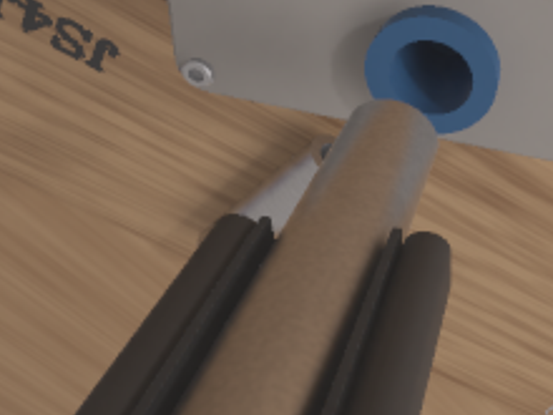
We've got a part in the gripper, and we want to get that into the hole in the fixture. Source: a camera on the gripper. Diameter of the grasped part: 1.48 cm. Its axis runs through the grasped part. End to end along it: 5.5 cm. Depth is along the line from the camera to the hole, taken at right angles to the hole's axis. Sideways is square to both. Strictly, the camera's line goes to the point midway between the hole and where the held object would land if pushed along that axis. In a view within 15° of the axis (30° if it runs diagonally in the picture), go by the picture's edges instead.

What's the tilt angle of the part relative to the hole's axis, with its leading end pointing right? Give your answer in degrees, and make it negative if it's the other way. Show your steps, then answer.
Leading end at (392, 138)
30 mm back along its center line: (323, 283)
If it were straight, that would be at (327, 281)
The difference has a component of 3.3 px left
At about 8.56 px/mm, that's 3.3 / 8.56 = 0.4 mm
Its rear end leans asin(0.4 / 30) = 1° that way, so its leading end points right
=> 1
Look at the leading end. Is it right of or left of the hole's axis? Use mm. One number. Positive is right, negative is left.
-1.9
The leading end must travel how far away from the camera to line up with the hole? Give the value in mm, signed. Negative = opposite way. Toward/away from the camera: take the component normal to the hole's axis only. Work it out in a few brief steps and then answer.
Leading end at (392, 138), hole at (430, 78)
Gap along the axis ≈ 15.8 mm
Pushed straight in, it lands at (414, 88)
Its miss has a component of 15.4 px away from the camera
Scale that way ≈ 4.73 px/mm
Offset = 15.4 / 4.73 = 3.3 mm
=> -3.3
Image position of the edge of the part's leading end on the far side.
(378, 171)
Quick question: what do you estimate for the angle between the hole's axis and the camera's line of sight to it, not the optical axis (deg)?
32
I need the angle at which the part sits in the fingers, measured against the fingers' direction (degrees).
2
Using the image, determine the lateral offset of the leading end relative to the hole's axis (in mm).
3.8
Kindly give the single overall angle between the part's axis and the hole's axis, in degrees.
1
